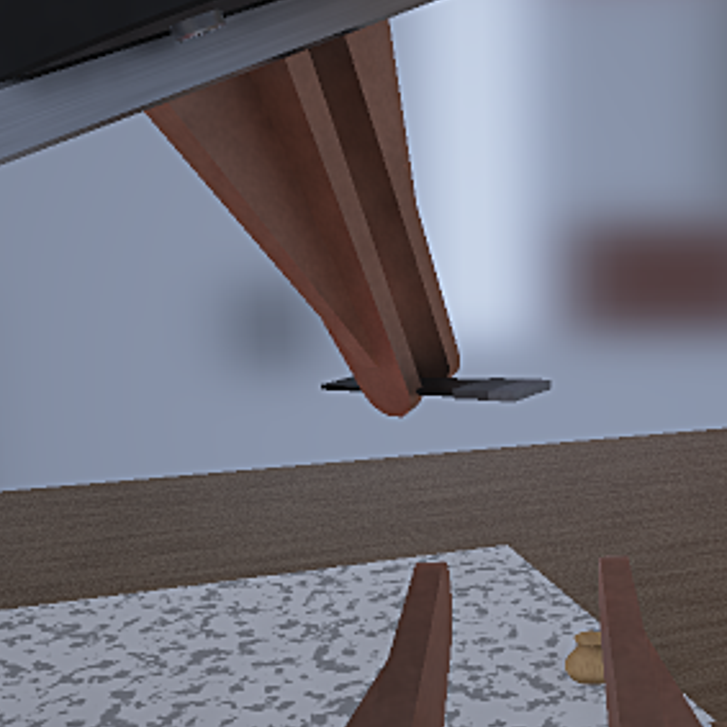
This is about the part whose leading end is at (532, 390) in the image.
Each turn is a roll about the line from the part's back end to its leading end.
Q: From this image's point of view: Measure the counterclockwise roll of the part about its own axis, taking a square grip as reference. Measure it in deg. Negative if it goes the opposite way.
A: -19

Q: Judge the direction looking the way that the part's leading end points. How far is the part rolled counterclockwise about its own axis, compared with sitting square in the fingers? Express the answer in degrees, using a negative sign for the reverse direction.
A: 19

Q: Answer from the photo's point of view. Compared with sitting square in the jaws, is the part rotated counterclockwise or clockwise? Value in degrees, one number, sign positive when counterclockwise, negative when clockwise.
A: -19

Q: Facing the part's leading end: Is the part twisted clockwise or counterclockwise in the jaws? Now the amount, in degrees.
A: 19° clockwise

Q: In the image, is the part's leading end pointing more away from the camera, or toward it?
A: toward
